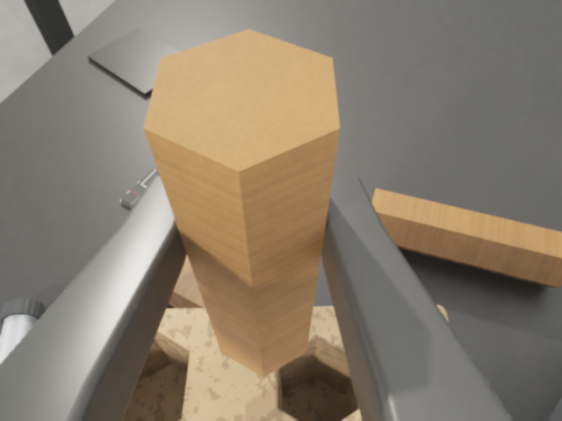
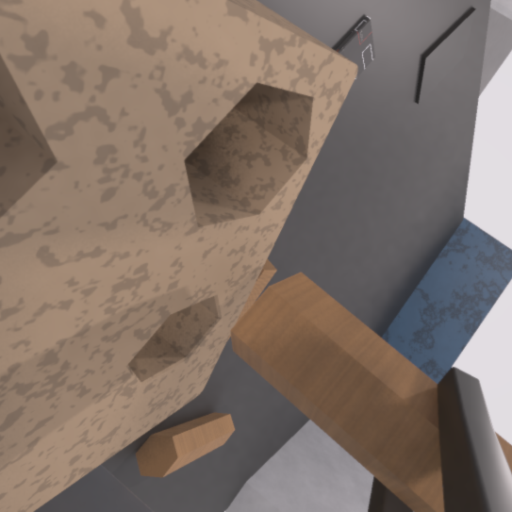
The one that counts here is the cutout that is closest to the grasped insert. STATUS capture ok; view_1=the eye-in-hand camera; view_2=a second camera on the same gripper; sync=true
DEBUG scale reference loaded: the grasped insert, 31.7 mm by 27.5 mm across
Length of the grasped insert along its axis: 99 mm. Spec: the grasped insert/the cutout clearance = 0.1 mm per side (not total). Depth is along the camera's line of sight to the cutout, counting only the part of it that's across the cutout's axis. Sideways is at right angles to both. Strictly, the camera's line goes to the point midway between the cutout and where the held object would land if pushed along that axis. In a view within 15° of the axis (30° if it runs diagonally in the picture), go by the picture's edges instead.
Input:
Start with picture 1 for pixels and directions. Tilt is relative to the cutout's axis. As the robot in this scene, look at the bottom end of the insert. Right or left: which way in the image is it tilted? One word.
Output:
left

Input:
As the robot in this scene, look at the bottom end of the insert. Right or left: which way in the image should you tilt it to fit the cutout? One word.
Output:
right

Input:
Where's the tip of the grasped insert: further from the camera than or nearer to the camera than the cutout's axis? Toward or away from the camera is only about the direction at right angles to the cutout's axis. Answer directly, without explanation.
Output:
further

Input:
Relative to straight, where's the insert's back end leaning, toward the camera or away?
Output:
It's leaning toward the camera.

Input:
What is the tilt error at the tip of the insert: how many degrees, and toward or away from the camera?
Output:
1.5° away from the camera

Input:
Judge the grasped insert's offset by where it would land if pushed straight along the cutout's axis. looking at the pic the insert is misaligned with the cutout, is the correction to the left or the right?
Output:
to the right

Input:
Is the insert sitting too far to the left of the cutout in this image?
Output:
Yes

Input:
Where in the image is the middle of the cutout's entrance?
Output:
[318, 382]

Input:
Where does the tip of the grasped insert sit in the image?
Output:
[264, 328]

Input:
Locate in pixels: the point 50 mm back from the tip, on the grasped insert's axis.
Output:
[257, 252]

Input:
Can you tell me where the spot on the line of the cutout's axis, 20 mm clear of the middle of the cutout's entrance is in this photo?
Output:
[320, 363]

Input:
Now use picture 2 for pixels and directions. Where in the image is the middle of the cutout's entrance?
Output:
[180, 338]

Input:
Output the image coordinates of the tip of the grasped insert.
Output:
[267, 310]

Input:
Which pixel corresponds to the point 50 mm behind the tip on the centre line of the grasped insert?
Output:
[387, 412]

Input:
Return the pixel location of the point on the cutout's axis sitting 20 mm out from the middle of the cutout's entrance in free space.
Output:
[228, 378]

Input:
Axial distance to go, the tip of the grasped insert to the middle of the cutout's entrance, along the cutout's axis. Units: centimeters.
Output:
1.55 cm

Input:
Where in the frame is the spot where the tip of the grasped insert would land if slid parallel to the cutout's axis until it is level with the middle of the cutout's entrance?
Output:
[231, 282]

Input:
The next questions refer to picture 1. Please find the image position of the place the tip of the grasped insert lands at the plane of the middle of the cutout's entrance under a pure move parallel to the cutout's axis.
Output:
[267, 344]
